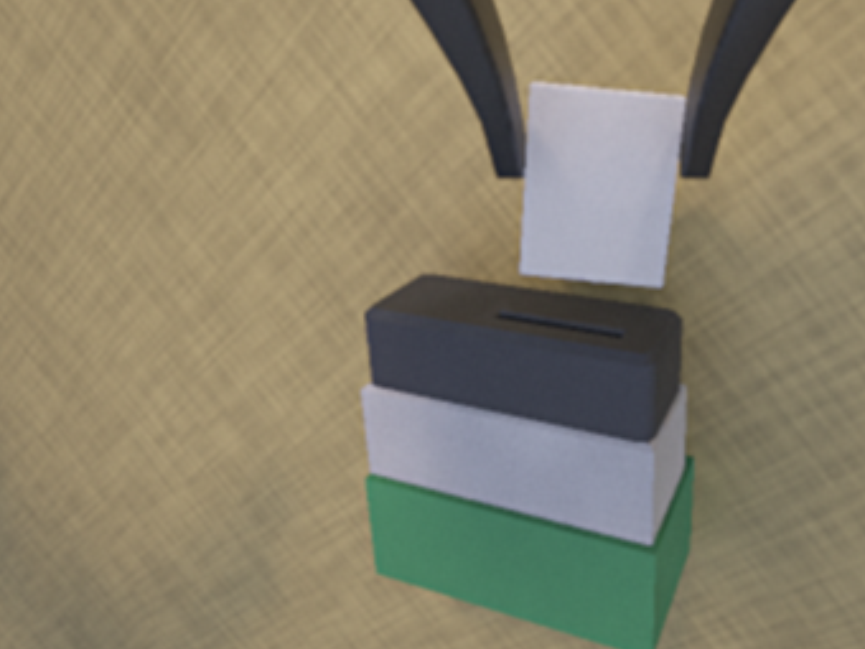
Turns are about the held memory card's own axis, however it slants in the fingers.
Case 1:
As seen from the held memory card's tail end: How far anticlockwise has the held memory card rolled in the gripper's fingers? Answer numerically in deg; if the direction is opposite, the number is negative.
-2
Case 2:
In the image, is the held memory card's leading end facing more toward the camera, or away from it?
away
